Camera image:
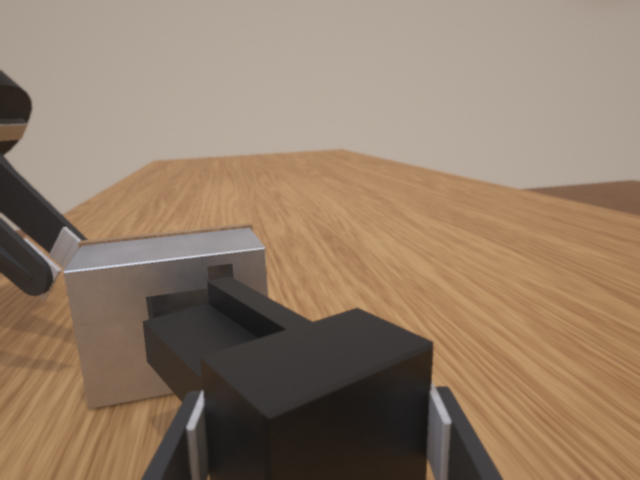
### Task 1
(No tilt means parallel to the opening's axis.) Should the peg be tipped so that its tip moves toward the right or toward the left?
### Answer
Its tip should move toward the right.
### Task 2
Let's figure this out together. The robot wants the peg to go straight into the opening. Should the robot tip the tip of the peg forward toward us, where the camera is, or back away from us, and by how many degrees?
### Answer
Back away from us, 1.6 degrees.
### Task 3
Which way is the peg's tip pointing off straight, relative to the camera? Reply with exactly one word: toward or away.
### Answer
toward
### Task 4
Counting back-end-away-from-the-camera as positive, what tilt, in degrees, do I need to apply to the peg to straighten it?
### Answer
-1.6 degrees
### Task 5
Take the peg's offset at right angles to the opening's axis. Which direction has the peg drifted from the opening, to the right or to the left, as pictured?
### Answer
It has drifted to the left.
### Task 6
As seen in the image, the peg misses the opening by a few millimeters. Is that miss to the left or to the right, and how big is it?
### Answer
To the left, 2.4 mm
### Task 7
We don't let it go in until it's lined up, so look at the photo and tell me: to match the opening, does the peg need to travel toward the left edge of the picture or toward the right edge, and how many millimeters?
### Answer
Toward the right edge, 2.4 mm
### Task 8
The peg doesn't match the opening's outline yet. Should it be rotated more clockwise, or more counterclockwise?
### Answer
It should be rotated more counterclockwise.
